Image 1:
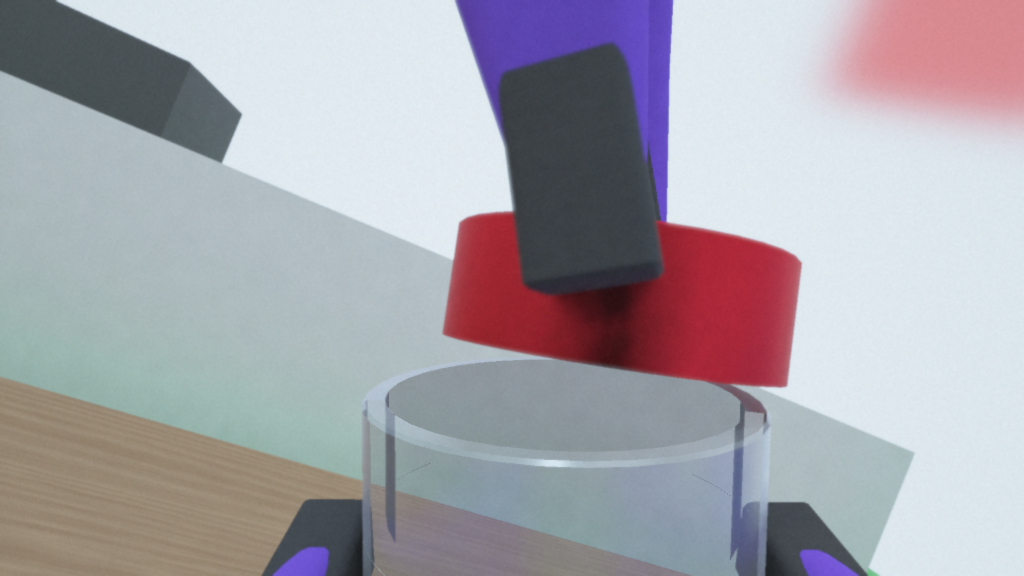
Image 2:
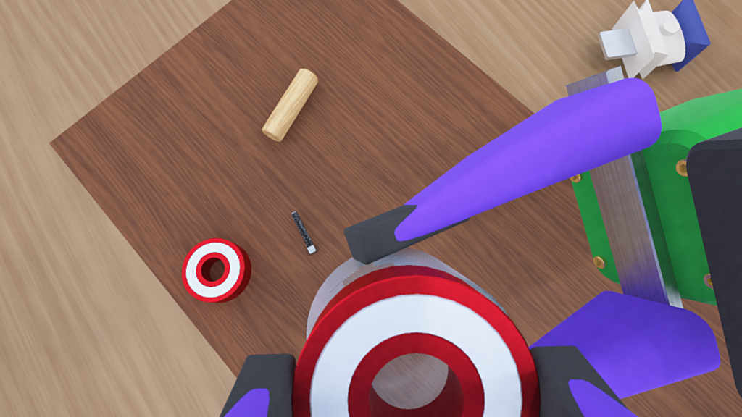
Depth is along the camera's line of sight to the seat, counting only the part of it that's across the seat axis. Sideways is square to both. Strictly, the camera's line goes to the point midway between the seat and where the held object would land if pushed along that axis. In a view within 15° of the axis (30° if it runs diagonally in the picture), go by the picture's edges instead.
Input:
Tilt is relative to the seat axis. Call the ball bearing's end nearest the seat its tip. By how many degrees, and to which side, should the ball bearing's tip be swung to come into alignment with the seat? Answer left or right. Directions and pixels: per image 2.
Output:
5 degrees, left
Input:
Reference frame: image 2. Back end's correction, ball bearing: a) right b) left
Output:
a
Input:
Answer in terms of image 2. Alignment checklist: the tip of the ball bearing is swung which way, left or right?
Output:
right
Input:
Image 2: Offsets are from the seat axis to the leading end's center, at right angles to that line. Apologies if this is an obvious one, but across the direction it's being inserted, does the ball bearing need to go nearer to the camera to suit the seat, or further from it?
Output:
further
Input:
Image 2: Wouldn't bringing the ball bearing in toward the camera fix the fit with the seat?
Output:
No
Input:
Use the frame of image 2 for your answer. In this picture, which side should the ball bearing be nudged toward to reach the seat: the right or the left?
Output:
It should be nudged toward the right.
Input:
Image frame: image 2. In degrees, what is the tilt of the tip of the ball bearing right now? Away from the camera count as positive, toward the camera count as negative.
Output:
+8°
